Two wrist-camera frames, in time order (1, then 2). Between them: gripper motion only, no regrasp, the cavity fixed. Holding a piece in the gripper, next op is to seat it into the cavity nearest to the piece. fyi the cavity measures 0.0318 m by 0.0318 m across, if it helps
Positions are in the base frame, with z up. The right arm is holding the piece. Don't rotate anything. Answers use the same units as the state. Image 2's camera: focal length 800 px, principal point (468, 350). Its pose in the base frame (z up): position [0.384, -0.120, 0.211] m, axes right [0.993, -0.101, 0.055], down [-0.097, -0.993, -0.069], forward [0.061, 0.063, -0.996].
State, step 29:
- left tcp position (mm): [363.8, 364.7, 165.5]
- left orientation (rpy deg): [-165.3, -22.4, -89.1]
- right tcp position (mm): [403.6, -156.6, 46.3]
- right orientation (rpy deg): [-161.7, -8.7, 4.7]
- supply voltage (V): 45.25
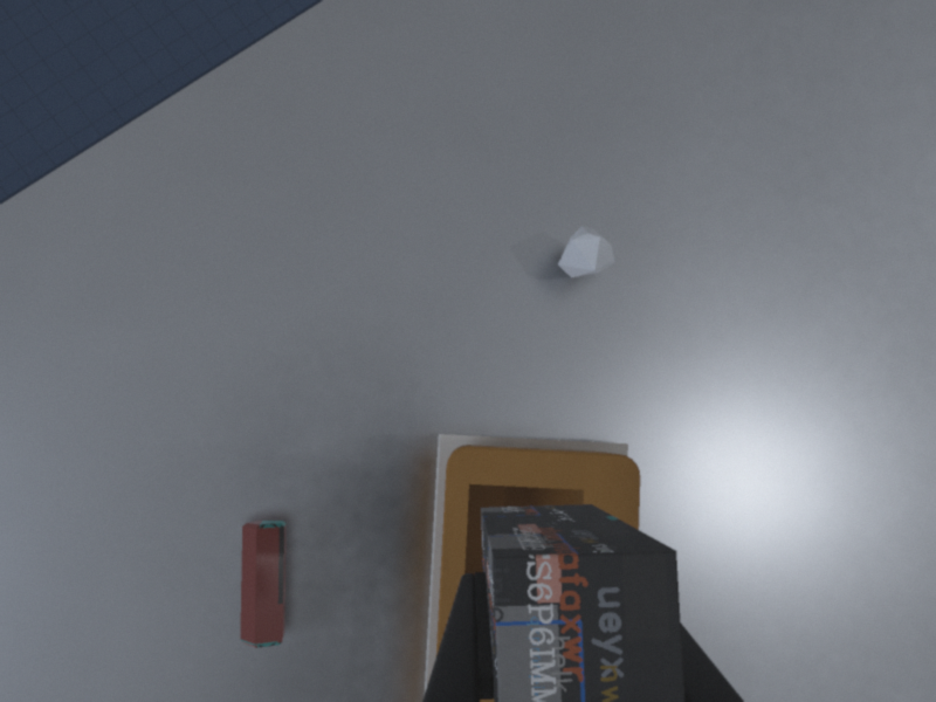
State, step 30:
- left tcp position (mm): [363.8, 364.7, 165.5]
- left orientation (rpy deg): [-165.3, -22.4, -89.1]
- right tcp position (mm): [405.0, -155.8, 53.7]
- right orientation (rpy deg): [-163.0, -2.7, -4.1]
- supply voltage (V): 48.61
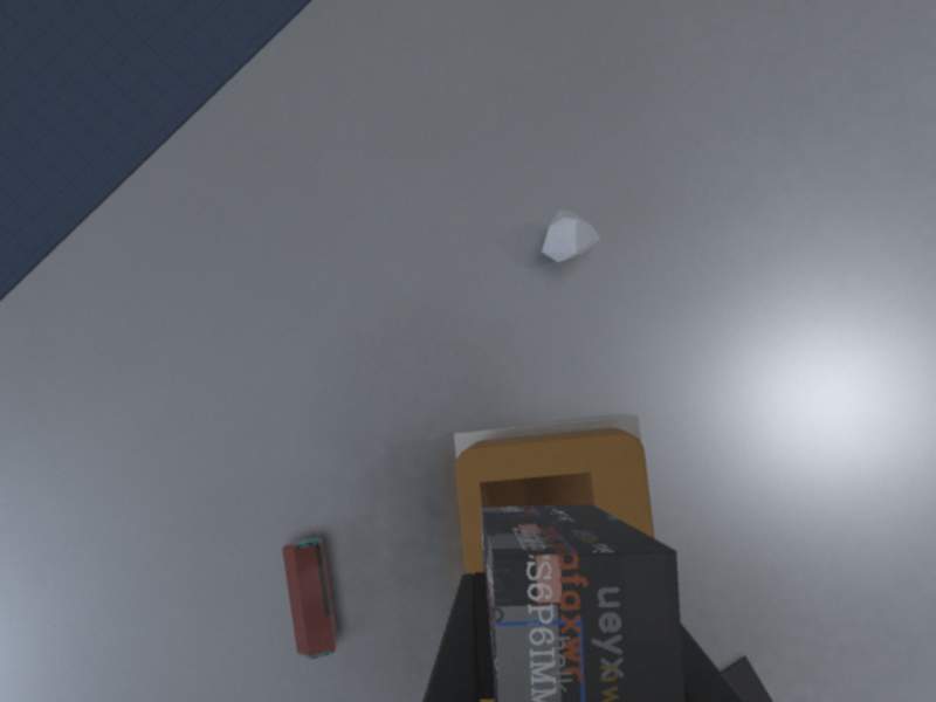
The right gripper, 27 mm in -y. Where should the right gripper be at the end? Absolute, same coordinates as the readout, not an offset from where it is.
[405.0, -182.8, 53.7]

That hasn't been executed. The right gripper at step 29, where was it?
[403.6, -156.6, 46.3]

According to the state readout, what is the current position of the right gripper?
[405.0, -155.8, 53.7]

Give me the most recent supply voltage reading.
48.61 V
